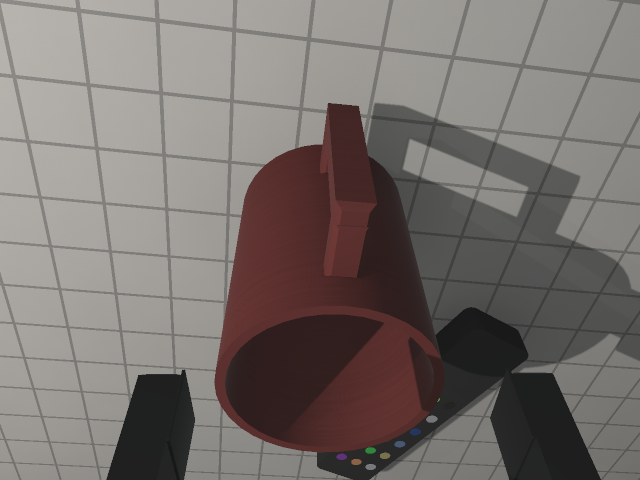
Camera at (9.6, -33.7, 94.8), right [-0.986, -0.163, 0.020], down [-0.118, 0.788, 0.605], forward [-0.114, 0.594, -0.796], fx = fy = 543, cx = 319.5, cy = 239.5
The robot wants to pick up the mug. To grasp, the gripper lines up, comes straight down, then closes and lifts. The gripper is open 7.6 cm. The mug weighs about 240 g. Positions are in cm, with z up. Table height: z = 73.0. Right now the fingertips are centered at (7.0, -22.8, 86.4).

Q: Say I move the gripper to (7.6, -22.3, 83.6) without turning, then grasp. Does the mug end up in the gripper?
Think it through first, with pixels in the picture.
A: Open fingertips: (187, 322) and (446, 322)
Their height above the table: 10.6 cm
Way in: clear.
Between the pads: nothing. They close 0.3 cm short of it.
Answer: No

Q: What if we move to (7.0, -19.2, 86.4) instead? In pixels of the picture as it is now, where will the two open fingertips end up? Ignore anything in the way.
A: (187, 473) and (453, 471)

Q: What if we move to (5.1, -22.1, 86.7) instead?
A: (263, 428) and (561, 426)

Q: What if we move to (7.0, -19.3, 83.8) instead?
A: (201, 396) and (436, 395)

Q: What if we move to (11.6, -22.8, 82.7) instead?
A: (52, 274) and (314, 275)

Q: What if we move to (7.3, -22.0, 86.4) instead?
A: (177, 413) and (475, 412)

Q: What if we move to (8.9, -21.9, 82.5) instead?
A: (149, 304) and (394, 303)
